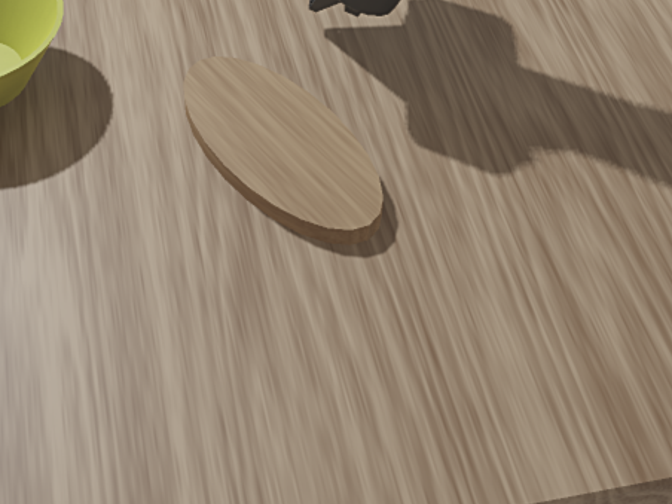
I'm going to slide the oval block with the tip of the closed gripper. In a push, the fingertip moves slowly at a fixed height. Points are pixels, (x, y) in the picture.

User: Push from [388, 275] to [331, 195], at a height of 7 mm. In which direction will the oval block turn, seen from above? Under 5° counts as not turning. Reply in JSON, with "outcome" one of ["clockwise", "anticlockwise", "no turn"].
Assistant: {"outcome": "no turn"}
